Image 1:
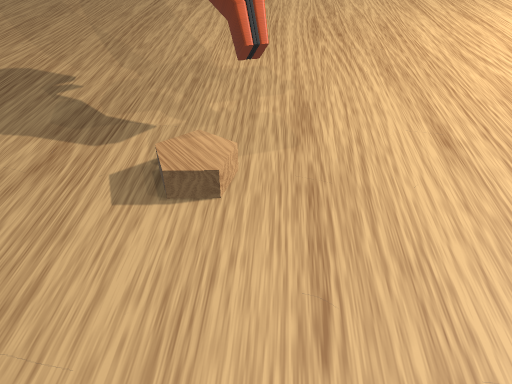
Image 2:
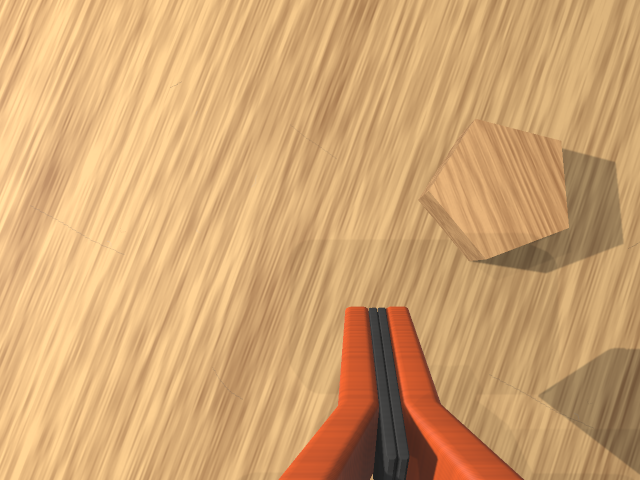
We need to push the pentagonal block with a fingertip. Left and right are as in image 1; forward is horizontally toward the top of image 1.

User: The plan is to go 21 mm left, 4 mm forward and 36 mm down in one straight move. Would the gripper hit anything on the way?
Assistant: No
